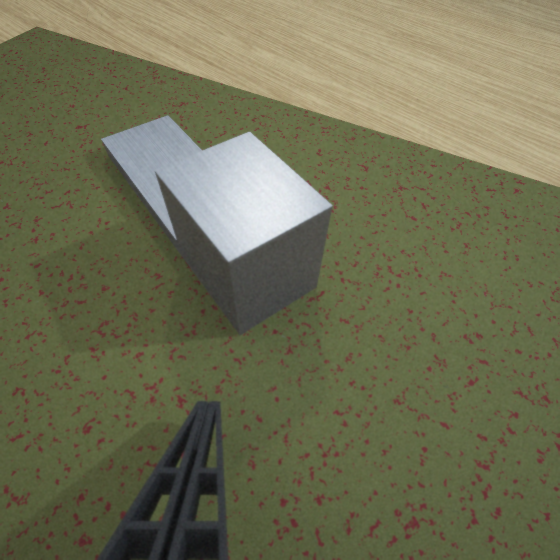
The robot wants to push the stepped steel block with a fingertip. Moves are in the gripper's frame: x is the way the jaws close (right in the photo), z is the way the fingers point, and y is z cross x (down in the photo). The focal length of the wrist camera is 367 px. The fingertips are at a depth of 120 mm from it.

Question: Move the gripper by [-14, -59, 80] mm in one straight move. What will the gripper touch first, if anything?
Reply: The stepped steel block

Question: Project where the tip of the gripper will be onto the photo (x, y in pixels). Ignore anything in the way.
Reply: [202, 194]

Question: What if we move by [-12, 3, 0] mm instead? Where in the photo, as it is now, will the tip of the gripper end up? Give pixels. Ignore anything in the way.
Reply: [172, 413]
